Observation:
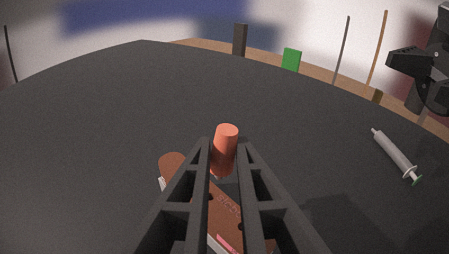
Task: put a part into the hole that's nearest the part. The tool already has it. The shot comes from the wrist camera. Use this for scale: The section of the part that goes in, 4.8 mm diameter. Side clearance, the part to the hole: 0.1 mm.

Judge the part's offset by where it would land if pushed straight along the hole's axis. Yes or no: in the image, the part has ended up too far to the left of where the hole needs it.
No

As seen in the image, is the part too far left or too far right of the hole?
Too far right

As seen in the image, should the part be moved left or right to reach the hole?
Left

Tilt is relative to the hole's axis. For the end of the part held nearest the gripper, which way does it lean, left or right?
right

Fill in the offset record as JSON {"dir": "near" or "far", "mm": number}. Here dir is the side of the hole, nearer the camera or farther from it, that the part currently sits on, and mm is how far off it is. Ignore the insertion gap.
{"dir": "far", "mm": 6.7}

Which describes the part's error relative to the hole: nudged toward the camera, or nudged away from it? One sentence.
It's nudged away from the camera.
